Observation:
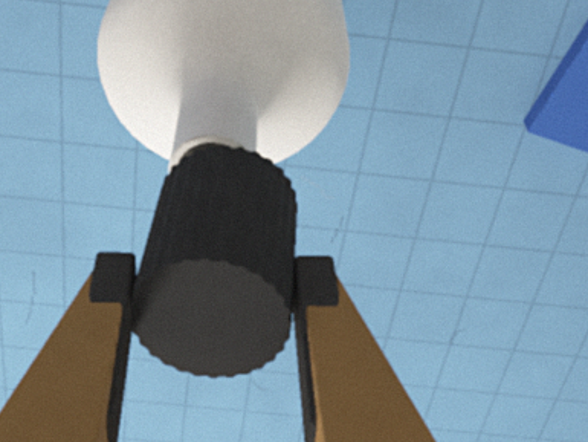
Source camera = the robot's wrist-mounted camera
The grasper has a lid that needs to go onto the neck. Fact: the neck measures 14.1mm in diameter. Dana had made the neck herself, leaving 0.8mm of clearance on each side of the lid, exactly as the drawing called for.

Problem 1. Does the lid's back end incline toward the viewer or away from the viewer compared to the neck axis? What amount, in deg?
Away, 0.6°

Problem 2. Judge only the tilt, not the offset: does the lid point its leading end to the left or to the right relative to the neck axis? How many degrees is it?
Right, 3.1°

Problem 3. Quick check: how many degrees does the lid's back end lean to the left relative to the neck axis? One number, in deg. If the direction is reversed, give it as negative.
3.1

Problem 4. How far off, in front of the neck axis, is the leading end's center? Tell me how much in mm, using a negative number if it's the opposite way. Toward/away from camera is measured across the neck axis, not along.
-0.3

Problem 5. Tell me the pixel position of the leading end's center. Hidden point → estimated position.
(228, 203)

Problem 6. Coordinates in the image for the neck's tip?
(212, 172)

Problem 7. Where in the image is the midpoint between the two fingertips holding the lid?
(214, 274)

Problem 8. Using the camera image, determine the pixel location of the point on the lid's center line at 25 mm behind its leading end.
(210, 318)

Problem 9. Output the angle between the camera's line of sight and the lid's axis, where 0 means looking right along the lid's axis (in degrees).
37.2°

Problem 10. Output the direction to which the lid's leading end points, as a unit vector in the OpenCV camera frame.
[0.09, -0.56, 0.82]

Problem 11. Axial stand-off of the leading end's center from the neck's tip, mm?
7.3 mm

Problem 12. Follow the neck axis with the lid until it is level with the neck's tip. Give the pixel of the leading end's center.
(230, 175)
